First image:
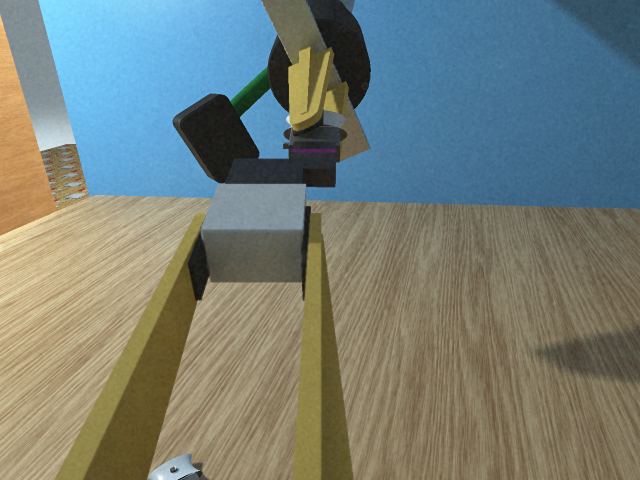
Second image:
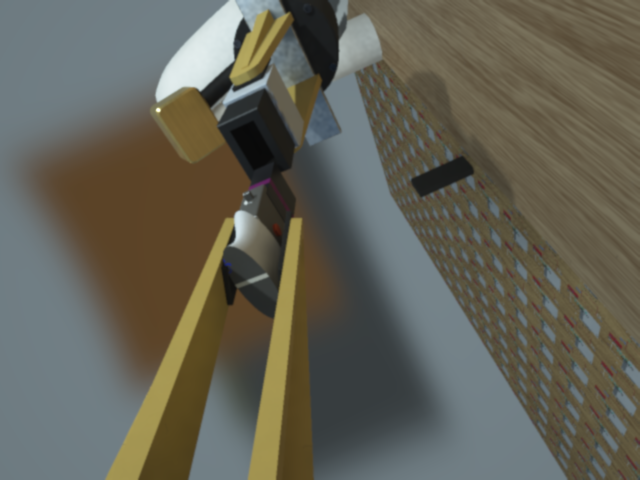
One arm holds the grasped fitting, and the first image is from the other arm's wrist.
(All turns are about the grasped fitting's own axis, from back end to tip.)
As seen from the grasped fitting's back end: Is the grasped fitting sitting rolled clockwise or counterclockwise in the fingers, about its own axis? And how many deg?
counterclockwise, 25 deg

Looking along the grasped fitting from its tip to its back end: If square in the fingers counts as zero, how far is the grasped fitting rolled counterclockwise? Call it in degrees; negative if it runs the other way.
-25

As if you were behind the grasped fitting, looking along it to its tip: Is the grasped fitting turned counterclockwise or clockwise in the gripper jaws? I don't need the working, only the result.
counterclockwise

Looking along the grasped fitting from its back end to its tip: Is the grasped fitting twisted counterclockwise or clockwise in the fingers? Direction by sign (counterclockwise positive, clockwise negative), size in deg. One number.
+25
